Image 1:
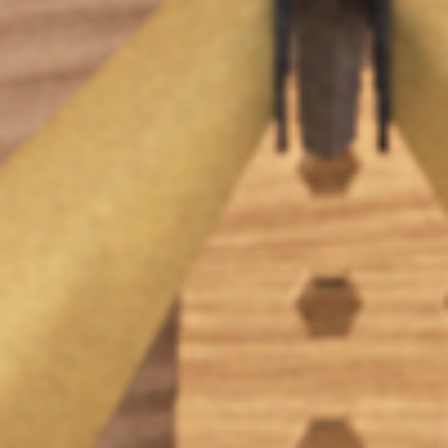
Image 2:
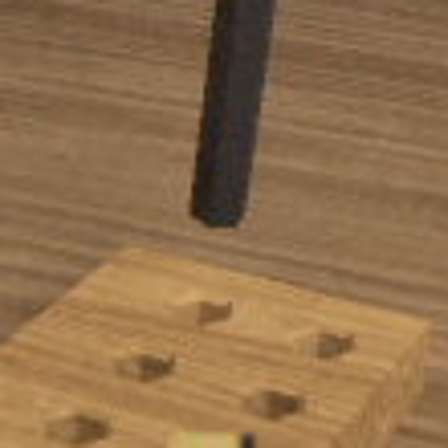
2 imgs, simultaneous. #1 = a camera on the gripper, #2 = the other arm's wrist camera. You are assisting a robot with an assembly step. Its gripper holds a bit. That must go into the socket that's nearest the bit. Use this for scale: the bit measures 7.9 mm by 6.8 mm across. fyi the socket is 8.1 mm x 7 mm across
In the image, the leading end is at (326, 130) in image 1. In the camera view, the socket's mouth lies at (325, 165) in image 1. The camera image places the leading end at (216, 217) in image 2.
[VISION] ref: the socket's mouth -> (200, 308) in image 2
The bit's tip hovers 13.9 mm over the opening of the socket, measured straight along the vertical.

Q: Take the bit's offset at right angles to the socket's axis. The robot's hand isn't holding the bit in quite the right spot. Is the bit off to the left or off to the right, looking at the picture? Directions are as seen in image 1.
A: It's off to the right.
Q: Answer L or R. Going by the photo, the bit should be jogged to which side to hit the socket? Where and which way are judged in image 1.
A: L
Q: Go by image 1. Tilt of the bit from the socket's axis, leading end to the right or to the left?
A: left
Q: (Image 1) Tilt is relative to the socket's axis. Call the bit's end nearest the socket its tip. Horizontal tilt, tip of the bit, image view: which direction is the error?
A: Left
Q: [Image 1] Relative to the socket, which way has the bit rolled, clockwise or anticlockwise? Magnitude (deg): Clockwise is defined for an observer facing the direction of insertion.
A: 20.5 degrees clockwise
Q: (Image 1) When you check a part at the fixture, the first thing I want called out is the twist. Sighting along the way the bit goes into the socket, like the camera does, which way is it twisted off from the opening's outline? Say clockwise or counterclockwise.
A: clockwise
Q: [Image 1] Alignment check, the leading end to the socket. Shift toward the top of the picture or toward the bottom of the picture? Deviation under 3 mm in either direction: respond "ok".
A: ok
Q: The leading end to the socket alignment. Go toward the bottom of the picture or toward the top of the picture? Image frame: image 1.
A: down
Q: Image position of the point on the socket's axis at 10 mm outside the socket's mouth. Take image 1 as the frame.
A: (317, 146)
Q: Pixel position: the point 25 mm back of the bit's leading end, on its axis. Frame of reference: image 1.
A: (327, 75)
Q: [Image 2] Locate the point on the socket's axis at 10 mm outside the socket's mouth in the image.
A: (203, 243)
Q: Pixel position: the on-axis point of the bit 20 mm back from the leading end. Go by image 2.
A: (235, 81)
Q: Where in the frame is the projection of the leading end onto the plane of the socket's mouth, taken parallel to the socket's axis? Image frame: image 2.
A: (213, 307)
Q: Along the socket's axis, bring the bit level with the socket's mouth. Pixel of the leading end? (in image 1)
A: (335, 156)
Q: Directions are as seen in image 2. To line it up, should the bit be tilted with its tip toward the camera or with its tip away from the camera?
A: Tilt it 2.7° with its tip toward the camera.
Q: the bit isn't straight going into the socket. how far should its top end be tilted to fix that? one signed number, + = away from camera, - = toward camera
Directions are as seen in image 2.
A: +2.7°
